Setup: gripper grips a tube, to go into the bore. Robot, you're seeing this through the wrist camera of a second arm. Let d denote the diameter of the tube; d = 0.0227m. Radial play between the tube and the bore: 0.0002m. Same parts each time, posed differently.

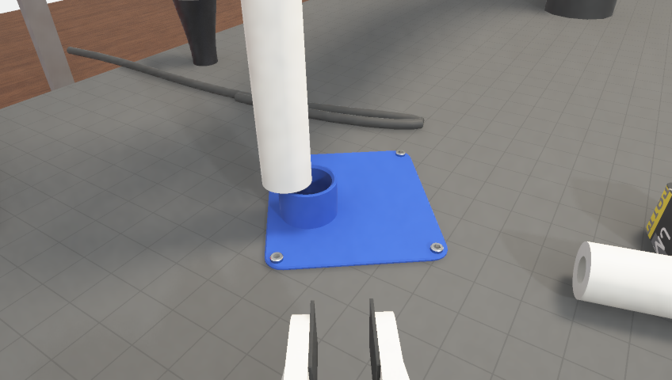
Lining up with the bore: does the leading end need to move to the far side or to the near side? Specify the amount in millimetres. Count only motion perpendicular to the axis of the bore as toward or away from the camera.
far side, 2 mm
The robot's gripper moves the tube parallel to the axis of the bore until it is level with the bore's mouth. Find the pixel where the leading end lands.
(287, 182)

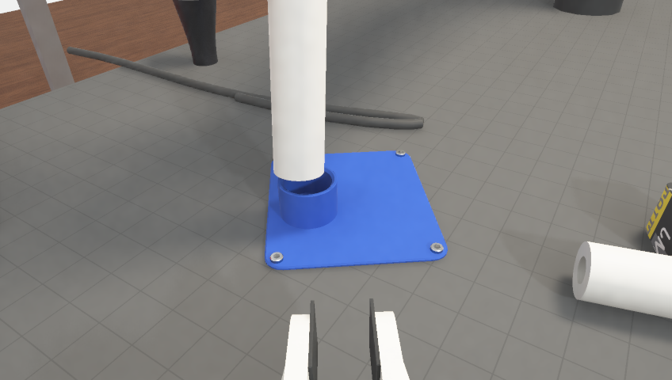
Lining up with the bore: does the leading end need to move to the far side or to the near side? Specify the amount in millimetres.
far side, 4 mm
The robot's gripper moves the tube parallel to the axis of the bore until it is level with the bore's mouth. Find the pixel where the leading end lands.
(299, 183)

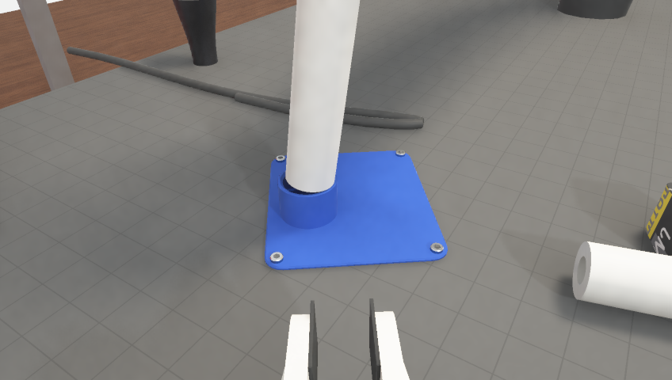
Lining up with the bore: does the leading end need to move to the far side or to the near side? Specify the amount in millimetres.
far side, 1 mm
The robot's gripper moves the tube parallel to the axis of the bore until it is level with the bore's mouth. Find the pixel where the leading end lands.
(310, 180)

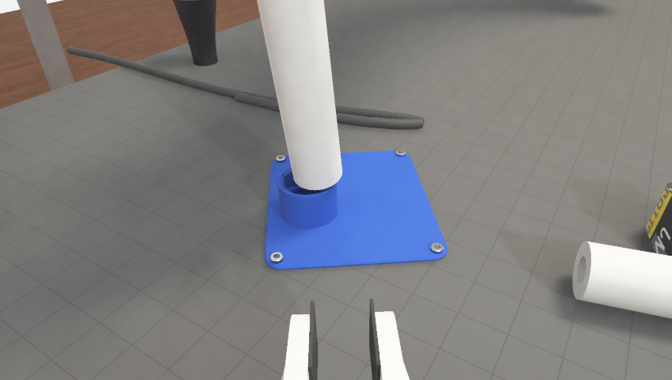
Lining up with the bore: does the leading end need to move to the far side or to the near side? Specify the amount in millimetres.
far side, 1 mm
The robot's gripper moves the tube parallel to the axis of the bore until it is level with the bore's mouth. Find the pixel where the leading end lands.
(318, 179)

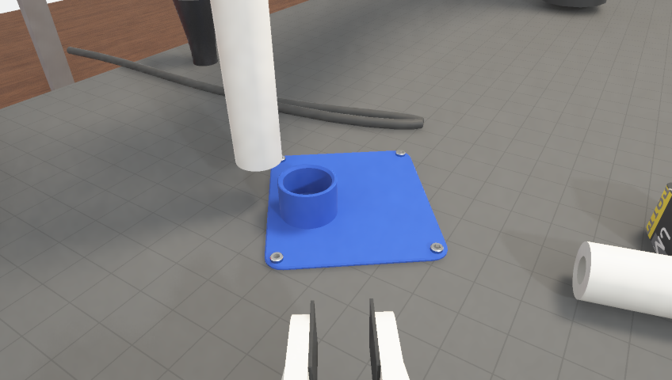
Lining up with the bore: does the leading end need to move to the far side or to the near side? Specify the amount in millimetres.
near side, 18 mm
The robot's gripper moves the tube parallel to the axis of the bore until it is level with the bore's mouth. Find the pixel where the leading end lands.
(259, 162)

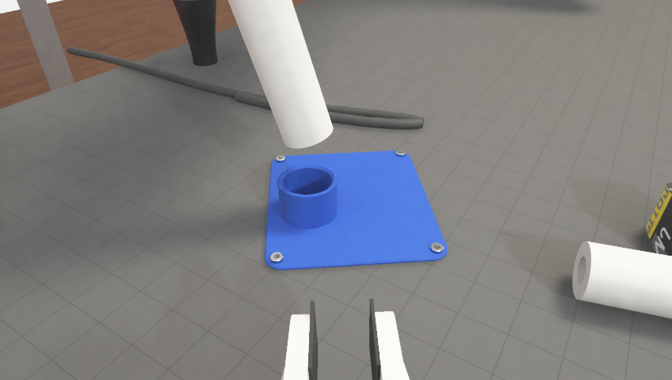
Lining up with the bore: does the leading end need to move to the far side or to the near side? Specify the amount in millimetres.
near side, 4 mm
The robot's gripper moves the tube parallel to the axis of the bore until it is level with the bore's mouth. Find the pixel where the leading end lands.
(310, 174)

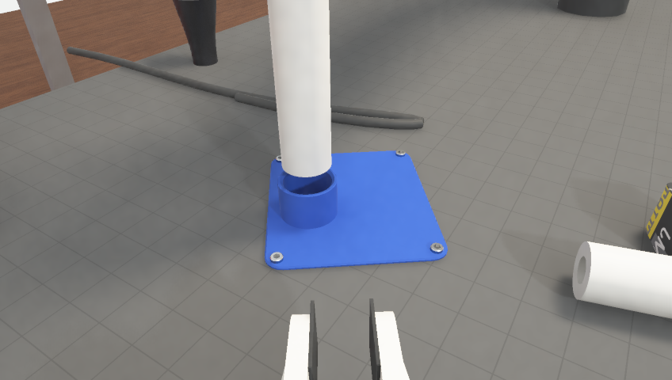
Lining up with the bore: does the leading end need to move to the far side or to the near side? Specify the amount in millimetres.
0 mm
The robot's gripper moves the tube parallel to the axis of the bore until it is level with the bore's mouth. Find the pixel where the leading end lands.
(307, 178)
